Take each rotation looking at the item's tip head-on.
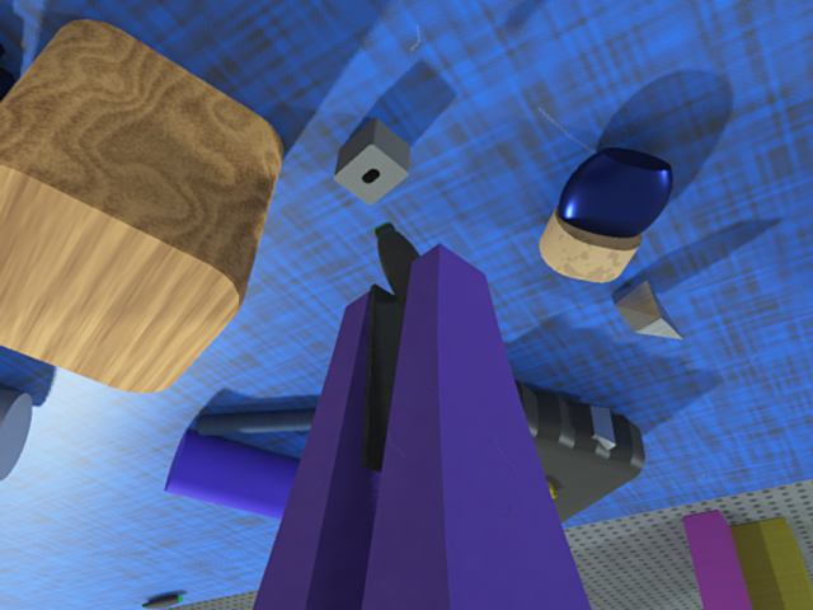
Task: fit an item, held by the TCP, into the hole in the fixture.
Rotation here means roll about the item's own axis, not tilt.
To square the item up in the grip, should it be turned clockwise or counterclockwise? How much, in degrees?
clockwise, 28 deg

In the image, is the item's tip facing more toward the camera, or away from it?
away
